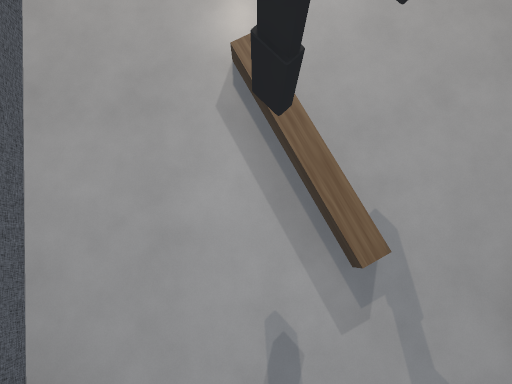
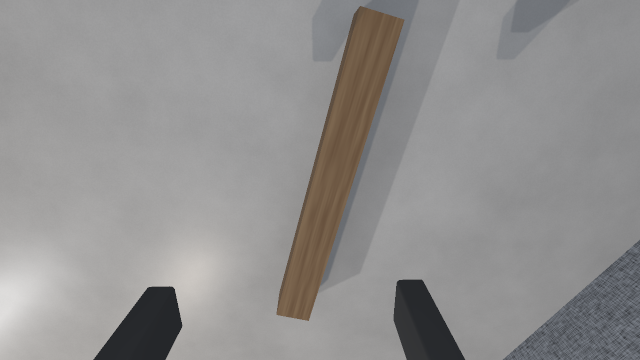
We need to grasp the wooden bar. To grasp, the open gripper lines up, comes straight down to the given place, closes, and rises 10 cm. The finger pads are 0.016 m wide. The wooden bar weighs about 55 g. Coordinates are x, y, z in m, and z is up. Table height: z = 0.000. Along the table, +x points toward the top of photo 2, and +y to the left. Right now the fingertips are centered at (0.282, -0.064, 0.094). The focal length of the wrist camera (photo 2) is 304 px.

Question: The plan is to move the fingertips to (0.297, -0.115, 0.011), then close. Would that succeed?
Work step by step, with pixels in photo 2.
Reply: Open fingertips: (318, 184) and (444, 181)
Their height above the table: 0.011 m
Way in: a finger hits the wooden bar at (305, 205).
Answer: No

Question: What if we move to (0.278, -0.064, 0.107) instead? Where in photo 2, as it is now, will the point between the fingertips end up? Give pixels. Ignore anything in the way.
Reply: (285, 343)

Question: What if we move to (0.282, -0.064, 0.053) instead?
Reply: (293, 242)

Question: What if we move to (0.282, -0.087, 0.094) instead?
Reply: (352, 302)

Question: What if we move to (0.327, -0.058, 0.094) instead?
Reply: (263, 188)
